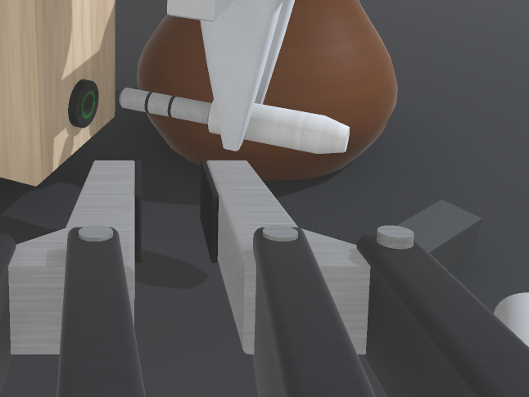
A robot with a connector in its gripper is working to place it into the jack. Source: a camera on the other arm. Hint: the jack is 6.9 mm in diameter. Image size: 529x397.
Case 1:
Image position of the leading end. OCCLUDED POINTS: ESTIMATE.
(122, 97)
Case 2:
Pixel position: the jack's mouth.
(88, 104)
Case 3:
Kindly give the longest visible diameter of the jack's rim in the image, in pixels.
22 px
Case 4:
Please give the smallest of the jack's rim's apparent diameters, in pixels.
9 px
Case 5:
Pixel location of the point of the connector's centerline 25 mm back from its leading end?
(198, 111)
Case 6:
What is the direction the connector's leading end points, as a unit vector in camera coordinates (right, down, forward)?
[-0.91, -0.16, 0.38]
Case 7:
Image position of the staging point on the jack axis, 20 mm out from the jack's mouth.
(146, 116)
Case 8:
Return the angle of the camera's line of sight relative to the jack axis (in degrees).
65°
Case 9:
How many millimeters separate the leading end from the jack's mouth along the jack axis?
10.3 mm
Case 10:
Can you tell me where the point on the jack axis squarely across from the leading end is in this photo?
(118, 110)
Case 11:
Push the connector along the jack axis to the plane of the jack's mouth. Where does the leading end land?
(92, 91)
